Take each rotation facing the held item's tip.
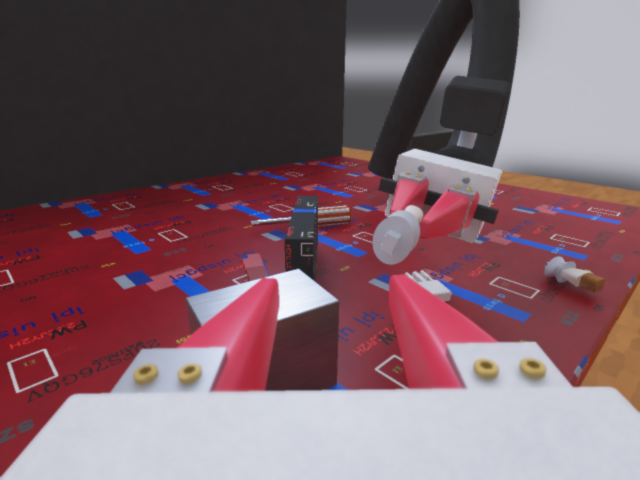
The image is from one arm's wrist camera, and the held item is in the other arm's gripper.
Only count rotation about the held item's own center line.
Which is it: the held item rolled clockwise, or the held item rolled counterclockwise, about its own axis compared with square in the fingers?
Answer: Clockwise
